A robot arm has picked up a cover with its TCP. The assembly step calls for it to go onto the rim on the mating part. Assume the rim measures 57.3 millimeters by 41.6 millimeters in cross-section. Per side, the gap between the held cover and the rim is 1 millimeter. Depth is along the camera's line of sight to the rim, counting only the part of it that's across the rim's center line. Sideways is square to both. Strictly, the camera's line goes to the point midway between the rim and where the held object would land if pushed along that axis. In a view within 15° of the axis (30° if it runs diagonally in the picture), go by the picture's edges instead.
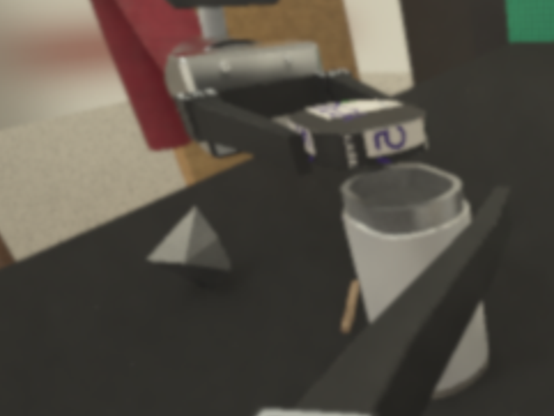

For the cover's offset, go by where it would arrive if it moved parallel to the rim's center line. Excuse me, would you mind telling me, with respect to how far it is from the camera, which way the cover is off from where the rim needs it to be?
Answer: Too far from the camera
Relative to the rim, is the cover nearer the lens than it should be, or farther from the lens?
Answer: Farther
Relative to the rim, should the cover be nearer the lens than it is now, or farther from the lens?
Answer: Nearer
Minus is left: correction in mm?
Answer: 12.0 mm
